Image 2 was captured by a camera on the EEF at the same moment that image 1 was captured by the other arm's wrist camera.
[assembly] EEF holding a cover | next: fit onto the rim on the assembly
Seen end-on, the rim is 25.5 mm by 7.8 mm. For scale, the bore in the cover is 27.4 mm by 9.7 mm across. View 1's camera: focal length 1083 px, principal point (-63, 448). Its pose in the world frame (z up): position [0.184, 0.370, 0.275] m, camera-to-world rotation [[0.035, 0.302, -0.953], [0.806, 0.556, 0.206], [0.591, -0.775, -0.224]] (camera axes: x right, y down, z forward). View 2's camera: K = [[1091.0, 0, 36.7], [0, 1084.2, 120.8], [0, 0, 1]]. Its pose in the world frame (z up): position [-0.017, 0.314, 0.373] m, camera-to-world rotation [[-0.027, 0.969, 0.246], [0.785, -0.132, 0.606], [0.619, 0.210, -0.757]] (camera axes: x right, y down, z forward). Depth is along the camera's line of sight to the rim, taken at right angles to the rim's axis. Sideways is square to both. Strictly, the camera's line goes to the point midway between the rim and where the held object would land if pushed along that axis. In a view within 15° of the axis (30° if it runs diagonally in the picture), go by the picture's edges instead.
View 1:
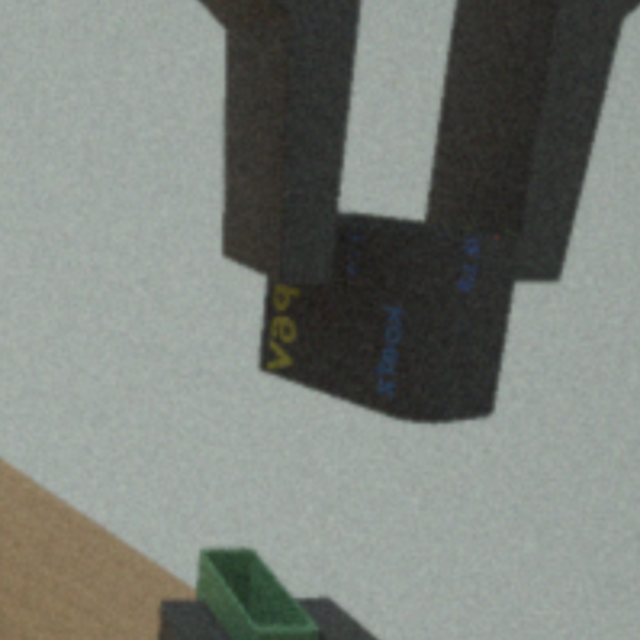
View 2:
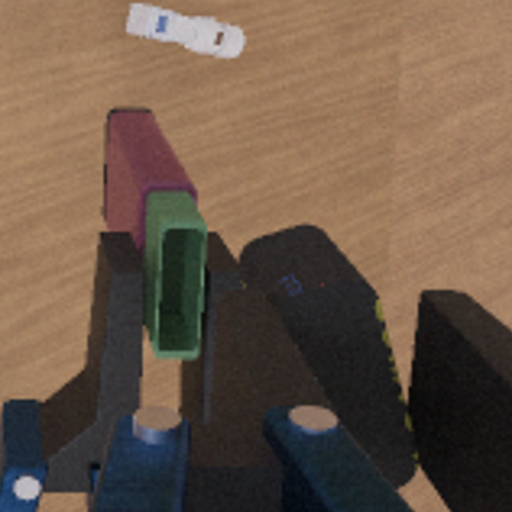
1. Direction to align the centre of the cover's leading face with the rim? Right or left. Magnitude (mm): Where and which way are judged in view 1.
left, 10.9 mm
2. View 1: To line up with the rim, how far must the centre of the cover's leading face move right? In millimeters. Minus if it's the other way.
-10.9
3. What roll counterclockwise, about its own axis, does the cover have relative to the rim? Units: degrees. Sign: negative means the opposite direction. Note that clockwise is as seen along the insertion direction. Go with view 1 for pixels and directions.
19
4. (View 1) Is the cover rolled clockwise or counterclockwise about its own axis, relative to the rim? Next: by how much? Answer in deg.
counterclockwise, 19°
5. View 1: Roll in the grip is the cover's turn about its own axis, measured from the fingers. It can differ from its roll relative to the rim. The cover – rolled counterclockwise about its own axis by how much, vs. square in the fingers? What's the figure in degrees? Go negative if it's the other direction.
19
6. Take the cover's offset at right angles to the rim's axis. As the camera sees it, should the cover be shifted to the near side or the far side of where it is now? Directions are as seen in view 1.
the near side
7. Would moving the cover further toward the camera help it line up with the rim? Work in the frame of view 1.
Yes
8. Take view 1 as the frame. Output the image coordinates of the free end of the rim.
(253, 585)
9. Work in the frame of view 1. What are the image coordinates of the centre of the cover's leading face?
(366, 389)
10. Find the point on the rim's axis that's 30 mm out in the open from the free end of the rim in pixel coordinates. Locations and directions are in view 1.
(276, 358)
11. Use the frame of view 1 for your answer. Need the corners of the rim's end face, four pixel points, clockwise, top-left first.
(197, 547), (252, 546), (320, 631), (255, 632)
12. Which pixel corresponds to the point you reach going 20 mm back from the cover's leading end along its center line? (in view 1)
(386, 230)
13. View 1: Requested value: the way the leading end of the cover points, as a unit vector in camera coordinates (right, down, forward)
[0.00, 0.95, 0.30]
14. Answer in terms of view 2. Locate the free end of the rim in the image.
(180, 291)
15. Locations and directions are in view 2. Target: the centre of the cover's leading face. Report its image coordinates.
(303, 325)
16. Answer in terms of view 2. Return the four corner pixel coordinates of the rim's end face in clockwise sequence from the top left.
(161, 220), (207, 220), (198, 359), (153, 359)
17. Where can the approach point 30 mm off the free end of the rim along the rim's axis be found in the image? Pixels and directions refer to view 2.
(214, 373)
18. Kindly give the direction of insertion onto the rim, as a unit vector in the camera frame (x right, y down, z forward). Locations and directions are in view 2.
[-0.04, -0.25, 0.97]
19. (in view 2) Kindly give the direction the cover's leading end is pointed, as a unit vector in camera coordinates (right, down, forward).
[-0.04, -0.25, 0.97]
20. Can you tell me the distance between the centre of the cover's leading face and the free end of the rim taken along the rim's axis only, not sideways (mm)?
24.7 mm
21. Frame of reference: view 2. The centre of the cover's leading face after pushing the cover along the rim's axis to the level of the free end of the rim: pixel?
(263, 263)
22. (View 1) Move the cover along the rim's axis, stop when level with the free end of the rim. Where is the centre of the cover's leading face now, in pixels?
(343, 568)
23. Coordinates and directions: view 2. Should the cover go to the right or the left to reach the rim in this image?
The left
